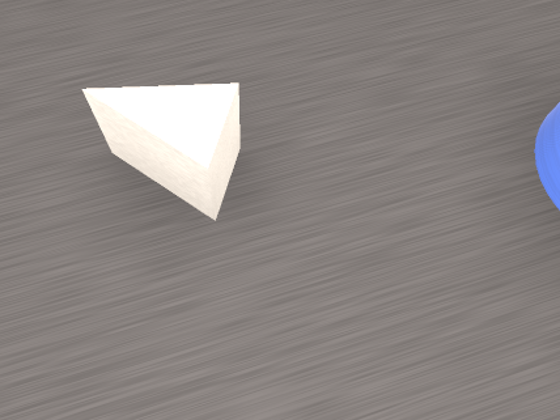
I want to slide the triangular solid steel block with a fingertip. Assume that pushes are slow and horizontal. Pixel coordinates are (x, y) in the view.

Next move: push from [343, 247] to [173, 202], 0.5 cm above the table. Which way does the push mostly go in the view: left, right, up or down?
left

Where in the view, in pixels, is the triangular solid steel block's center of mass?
[183, 145]

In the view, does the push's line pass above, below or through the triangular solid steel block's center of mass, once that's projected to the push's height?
Below it

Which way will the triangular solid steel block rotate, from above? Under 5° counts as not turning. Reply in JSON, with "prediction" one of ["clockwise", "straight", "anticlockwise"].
{"prediction": "clockwise"}
